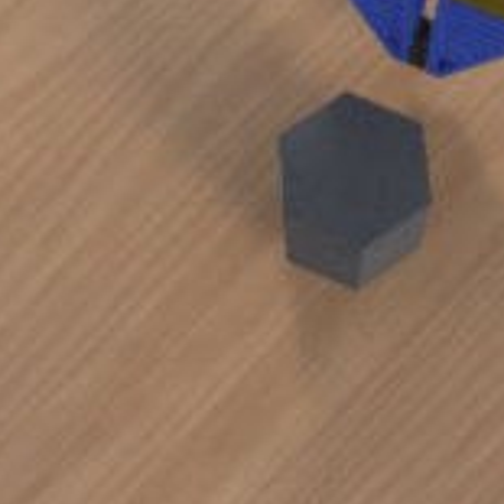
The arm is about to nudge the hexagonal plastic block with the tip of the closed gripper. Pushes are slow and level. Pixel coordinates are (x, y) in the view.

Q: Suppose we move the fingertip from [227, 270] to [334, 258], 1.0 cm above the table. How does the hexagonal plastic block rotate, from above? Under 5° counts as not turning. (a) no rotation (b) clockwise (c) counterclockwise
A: c
